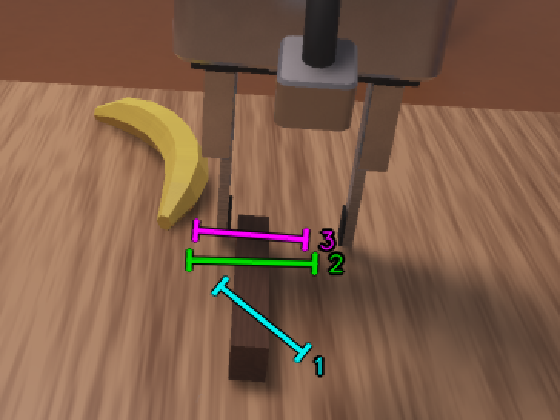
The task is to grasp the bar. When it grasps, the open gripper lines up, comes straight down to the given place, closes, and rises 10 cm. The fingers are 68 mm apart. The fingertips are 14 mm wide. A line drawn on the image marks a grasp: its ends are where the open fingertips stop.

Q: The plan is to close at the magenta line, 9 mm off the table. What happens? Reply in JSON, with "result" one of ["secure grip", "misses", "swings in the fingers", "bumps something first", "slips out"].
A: {"result": "secure grip"}
